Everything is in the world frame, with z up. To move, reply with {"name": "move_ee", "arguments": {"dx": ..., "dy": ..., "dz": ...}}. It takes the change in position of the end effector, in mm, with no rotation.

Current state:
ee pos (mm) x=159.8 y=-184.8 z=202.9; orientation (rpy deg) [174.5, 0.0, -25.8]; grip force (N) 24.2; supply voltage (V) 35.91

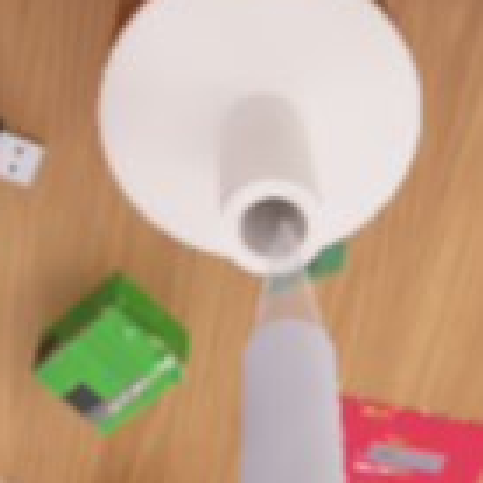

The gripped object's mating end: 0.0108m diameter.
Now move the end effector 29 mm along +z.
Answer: {"name": "move_ee", "arguments": {"dx": 0.0, "dy": 0.0, "dz": 29.0}}
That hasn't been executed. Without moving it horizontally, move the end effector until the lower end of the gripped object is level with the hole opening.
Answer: {"name": "move_ee", "arguments": {"dx": 0.0, "dy": 0.0, "dz": -2.6}}
